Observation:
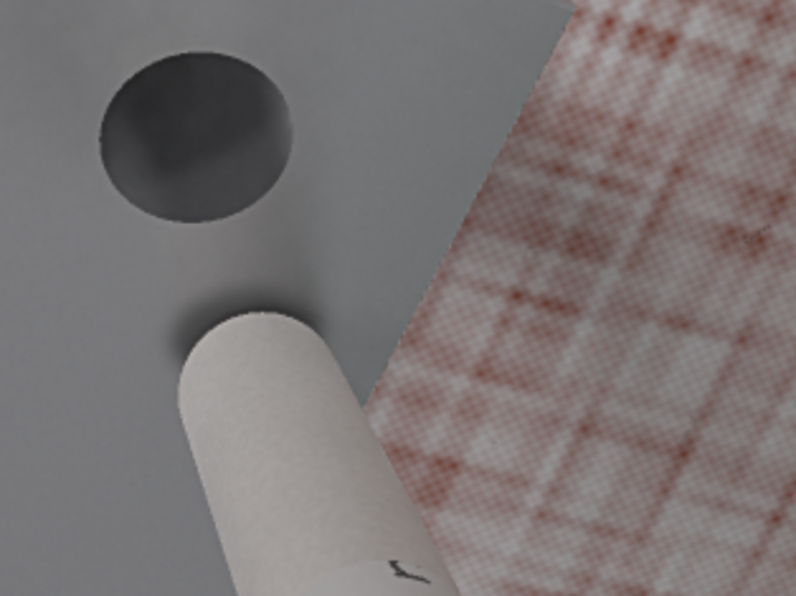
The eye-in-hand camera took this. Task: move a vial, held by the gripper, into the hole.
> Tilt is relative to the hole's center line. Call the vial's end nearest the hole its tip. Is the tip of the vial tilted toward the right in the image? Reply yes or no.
no
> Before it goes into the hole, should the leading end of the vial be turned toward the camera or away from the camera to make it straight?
toward
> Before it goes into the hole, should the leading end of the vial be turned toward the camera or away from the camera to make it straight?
toward
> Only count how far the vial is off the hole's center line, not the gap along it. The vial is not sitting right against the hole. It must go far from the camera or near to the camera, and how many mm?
Near to the camera, by 26 mm.
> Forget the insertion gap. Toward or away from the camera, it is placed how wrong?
Too far away from the camera
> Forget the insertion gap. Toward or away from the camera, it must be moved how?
Toward the camera
